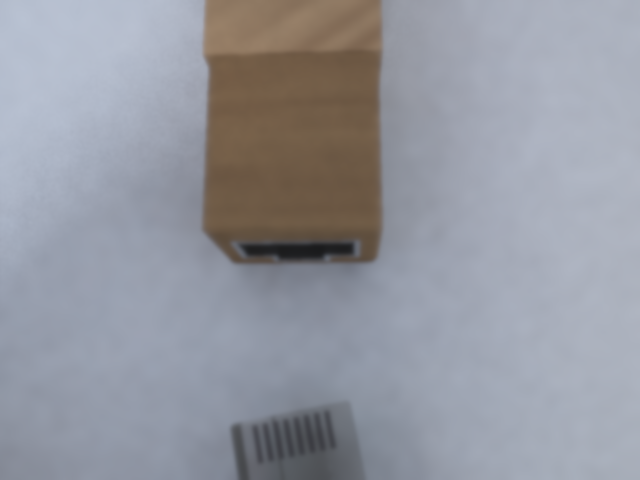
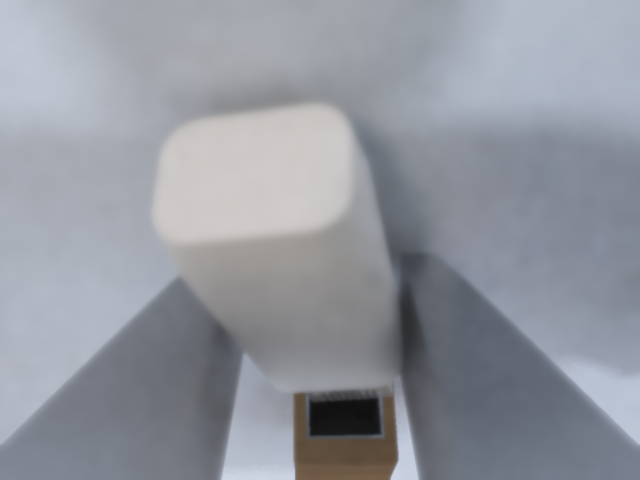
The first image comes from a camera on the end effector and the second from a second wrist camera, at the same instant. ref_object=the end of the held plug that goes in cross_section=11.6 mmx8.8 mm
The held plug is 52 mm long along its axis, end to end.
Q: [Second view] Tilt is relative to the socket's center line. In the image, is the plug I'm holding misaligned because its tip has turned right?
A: Yes
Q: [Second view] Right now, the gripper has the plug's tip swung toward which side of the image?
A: Right
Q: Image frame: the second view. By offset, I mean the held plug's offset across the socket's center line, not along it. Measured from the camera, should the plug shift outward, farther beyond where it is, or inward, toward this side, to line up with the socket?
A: Inward
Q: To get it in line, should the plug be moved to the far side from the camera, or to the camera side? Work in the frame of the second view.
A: To the camera side, 1 mm.
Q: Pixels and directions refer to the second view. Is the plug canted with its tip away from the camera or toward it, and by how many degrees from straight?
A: Tip away from the camera, 3°
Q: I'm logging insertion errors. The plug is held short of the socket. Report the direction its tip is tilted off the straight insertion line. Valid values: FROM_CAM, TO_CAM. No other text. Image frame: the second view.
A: FROM_CAM
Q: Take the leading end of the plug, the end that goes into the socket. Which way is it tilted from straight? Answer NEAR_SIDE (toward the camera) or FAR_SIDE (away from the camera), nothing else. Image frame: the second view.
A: FAR_SIDE
